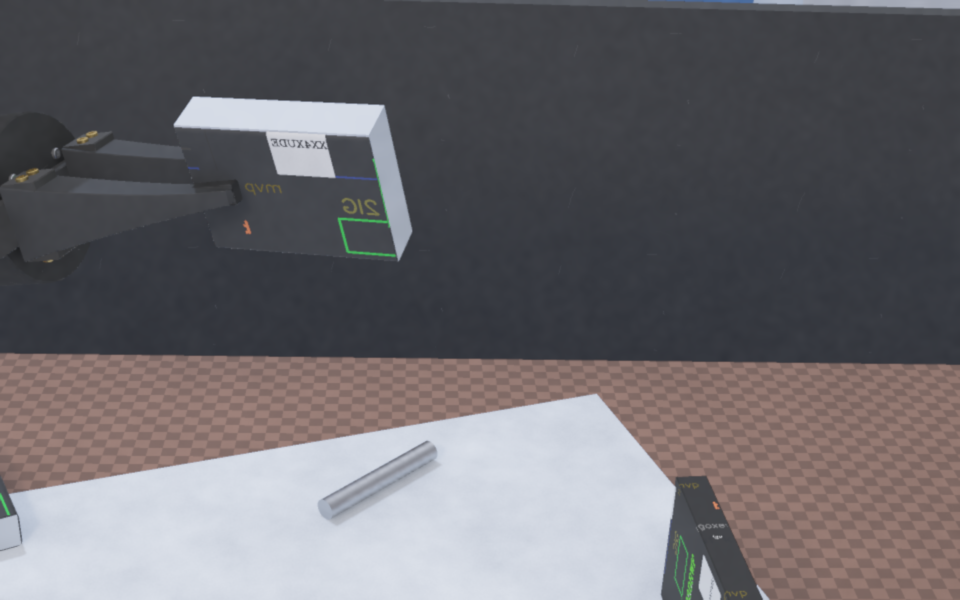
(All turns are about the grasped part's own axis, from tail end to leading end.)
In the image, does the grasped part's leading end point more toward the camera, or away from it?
Toward
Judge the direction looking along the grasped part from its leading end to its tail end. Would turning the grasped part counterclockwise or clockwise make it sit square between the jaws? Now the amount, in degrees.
Clockwise, 17 degrees
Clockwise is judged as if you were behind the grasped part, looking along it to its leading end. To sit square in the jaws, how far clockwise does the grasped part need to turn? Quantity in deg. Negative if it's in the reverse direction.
-17
